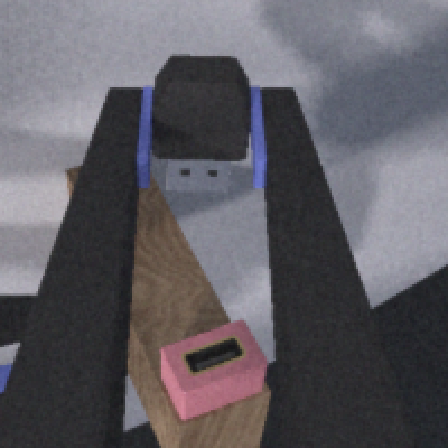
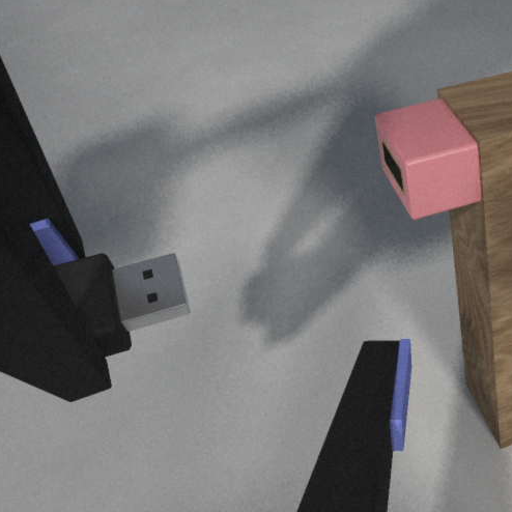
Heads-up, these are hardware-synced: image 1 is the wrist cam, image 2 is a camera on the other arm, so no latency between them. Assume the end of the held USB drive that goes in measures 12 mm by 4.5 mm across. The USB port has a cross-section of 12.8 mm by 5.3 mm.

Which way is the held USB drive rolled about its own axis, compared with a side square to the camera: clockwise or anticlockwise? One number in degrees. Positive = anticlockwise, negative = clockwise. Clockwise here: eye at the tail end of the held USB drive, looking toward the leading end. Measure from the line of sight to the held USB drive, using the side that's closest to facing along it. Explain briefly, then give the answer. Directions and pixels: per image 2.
Across its leading end, its midline runs from [177, 257] to [188, 309]
Square to the camera, that would run from [174, 253] to [191, 312]
So it's rolled about 30° anticlockwise
Answer: 30

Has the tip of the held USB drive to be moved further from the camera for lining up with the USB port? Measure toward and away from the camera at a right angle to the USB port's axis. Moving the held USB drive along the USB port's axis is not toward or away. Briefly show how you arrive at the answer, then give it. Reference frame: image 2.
Image 2: leading end at [182, 283], USB port at [392, 166]
Image 1: leading end at [197, 183], USB port at [214, 355]
Let g be the gap along the axis, d the offset away from image 2's camera, and s the offset downward in image 2
s ≈ 11.4 mm
In image 2 it looks 45.5 mm out along the axis: 0.98 g + 0.19 d - 0.01 s = 45.5
In image 1 it looks 33.7 mm out along the axis: 0.48 g + 0.78 d + 0.4 s = 33.7
Solving: g = 44.6 mm, d = 9.9 mm
Answer: no

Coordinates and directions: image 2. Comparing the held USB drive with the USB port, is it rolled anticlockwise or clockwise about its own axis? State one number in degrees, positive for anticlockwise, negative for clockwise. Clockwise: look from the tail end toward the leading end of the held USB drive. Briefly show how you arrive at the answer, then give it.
Across its leading end, its midline runs from [177, 257] to [188, 309]
Matched to the USB port, that would run from [180, 265] to [185, 301]
So it's rolled about 24° clockwise
Answer: -24

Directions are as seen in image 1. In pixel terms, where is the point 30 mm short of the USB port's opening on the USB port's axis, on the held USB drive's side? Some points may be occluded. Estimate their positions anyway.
[219, 284]

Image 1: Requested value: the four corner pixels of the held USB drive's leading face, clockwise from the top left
[167, 174], [228, 176], [228, 192], [167, 191]

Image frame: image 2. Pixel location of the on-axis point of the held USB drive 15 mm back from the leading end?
[102, 305]

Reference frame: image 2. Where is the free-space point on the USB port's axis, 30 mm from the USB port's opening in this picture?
[241, 205]

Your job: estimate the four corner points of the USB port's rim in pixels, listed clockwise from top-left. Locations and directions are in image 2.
[382, 140], [401, 170], [404, 193], [385, 161]

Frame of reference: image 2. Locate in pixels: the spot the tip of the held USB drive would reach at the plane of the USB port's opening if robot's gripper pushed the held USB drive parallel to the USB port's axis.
[399, 222]

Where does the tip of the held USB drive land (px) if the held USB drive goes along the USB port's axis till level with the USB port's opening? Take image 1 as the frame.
[194, 304]

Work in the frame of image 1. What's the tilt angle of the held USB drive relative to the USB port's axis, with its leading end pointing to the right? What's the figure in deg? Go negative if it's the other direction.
-1

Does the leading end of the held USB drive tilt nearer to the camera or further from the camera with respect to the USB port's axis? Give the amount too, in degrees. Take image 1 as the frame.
nearer, 1°
